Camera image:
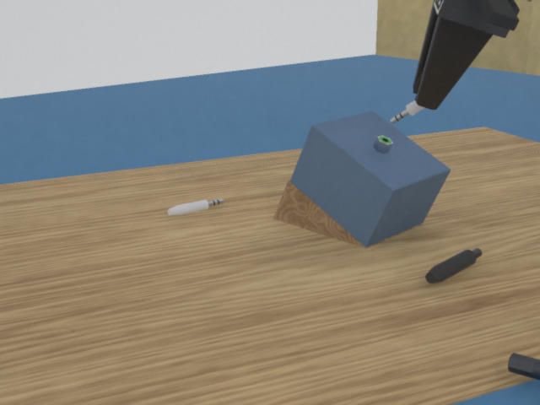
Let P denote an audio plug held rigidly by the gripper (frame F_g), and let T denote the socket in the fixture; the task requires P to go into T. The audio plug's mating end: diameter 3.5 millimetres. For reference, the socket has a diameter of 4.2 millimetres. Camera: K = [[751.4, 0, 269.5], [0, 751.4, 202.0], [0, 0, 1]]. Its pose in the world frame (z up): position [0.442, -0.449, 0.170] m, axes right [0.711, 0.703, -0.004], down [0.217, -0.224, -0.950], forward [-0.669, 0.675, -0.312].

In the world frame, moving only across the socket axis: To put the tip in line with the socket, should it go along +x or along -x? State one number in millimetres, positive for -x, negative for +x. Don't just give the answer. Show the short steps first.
Move right ≈ 1.2 mm, along [0.80, 0.47, -0.36]
Move farther from the camera ≈ -3.0 mm, along [-0.43, 0.88, 0.20]
x: 1.2 × 0.8 + -3.0 × -0.43 = 2.2 mm
So: -2.2
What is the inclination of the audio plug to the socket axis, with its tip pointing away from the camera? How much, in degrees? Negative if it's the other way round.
3
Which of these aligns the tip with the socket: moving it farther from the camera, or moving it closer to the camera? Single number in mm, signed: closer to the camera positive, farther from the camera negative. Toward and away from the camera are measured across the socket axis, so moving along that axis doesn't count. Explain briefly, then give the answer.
Tip at (391, 121), socket at (385, 140)
Gap along the axis ≈ 11.4 mm
Pushed straight in, it lands at (384, 137)
Its miss has a component of 2.2 px farther from the camera
Scale that way ≈ 0.72 px/mm
Offset = 2.2 / 0.72 = 3.1 mm
So: 3.1
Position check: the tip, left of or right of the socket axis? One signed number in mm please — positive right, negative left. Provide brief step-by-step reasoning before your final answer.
Tip at (391, 121), socket at (385, 140)
Gap along the axis ≈ 11.4 mm
Pushed straight in, it lands at (384, 137)
Its miss has a component of 1.9 px left
Scale that way ≈ 1.62 px/mm
Offset = 1.9 / 1.62 = 1.2 mm
So: -1.2
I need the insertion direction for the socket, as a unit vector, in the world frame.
[-0.41, 0.00, -0.91]
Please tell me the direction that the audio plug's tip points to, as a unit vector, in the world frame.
[-0.78, -0.21, -0.59]
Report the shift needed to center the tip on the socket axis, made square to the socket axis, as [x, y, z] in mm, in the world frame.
[2.3, -2.1, -1.0]
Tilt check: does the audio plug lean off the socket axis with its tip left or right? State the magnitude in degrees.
Left, 31°
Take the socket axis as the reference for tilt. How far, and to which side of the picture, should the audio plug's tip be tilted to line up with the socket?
31° to the right
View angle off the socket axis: 64°
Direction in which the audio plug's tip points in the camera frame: [-0.70, 0.44, 0.57]
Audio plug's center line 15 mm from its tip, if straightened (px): (400, 101)
